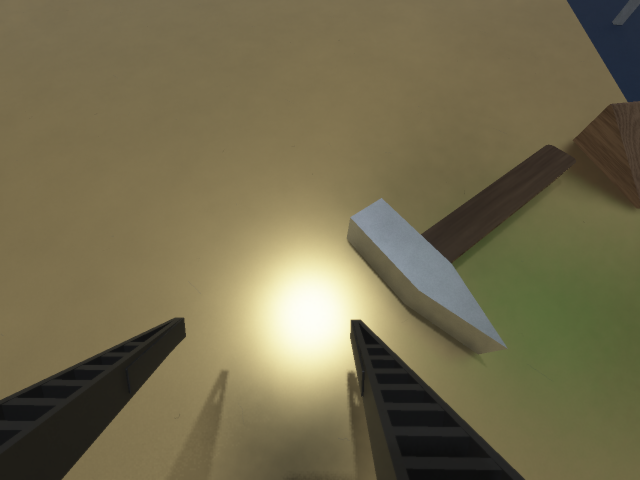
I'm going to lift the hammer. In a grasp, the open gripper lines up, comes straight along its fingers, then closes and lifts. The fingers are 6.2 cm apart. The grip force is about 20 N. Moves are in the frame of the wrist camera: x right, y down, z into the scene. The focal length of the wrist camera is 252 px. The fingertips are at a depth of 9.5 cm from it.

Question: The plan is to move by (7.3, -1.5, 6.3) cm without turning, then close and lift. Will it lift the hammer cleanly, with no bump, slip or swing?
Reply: Yes

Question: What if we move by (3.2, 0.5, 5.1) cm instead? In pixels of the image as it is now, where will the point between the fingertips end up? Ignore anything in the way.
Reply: (341, 306)

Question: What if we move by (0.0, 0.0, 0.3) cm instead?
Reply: (269, 324)

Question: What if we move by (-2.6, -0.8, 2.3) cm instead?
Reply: (221, 294)

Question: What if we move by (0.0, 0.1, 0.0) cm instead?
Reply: (268, 331)

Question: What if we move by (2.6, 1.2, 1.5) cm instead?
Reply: (334, 343)
